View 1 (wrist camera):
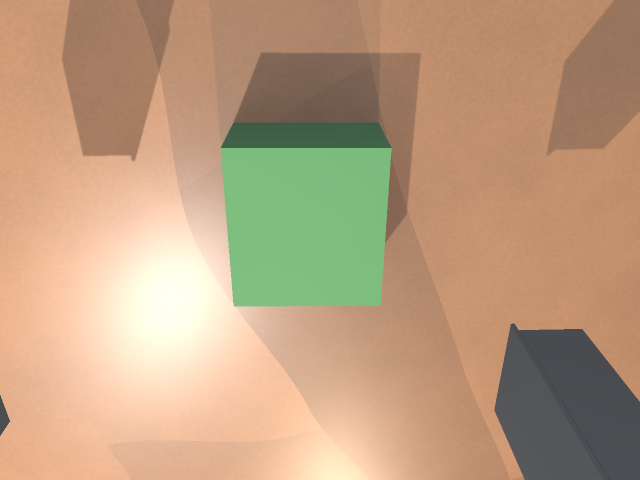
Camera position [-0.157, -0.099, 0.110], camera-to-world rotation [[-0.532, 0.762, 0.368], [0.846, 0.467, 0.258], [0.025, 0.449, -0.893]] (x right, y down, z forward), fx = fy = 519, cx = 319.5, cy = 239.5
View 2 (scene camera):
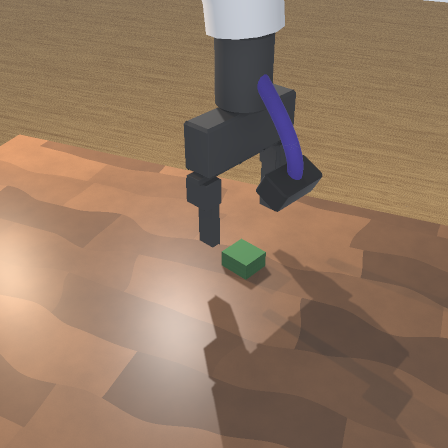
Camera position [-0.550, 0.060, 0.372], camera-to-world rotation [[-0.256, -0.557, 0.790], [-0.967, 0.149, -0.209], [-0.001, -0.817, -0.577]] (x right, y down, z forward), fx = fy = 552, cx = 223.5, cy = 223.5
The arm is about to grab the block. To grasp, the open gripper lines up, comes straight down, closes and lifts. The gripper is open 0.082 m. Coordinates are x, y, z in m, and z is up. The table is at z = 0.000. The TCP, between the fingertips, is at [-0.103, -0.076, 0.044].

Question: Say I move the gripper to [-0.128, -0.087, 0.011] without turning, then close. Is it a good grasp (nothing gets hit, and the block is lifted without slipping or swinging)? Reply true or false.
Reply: true

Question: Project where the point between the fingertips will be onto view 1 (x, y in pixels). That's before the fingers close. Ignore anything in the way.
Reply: [280, 154]

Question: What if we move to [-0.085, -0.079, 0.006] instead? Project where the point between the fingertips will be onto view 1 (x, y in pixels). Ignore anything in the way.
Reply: [218, 313]

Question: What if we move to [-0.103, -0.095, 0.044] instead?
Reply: [141, 324]
